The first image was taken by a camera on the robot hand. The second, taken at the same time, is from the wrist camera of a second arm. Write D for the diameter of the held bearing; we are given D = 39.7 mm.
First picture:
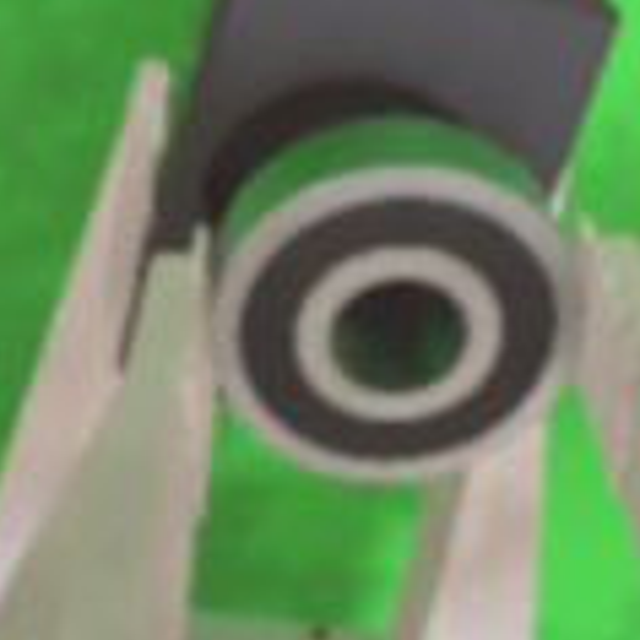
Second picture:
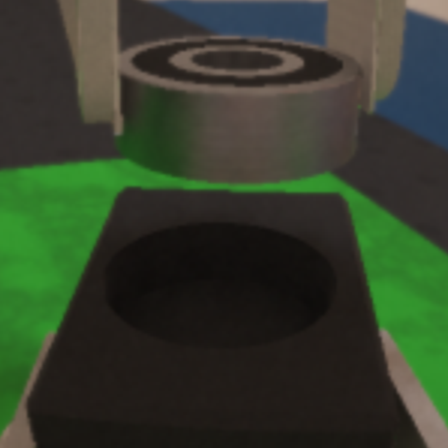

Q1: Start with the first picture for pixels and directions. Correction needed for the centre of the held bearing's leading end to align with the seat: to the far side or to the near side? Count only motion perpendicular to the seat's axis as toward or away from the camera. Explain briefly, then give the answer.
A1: The first picture: leading end at [388, 276], seat at [349, 218]
The second picture: leading end at [235, 137], seat at [219, 276]
Let g be the gap along the axis, d the offset away from the first picture's camera, and s the offset to the right in the first picture
s ≈ 4.0 mm
In the first picture it looks 7.0 mm out along the axis: 0.48 g + 0.88 d - 0.02 s = 7.0
In the second picture it looks 22.7 mm out along the axis: 0.85 g - 0.5 d + 0.18 s = 22.7
Solving: g = 23.2 mm, d = -4.6 mm
Answer: far side

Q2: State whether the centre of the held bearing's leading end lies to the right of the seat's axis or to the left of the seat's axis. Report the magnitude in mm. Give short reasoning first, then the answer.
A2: Leading end at [388, 276], seat at [349, 218]
Gap along the axis ≈ 23.3 mm
Pushed straight in, it lands at [377, 185]
Its miss has a component of 30.9 px right
Scale that way ≈ 7.65 px/mm
Offset = 30.9 / 7.65 = 4.0 mm
Answer: right, 4.0 mm

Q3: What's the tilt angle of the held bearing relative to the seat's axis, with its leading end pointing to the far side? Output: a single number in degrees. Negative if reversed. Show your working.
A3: If it were straight, the held bearing would be seen about 31° from end-on
It's seen about 30° from end-on
Its tail end leans 31 - 30 = 1° to the near side, so its leading end points to the far side
Answer: 1
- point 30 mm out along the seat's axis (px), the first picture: [359, 346]
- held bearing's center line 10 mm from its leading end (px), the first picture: [396, 322]
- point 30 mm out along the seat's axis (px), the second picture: [221, 109]
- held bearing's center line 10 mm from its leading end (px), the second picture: [236, 78]
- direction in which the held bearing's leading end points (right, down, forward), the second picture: [0.00, 0.95, 0.31]
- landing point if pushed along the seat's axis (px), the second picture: [232, 259]
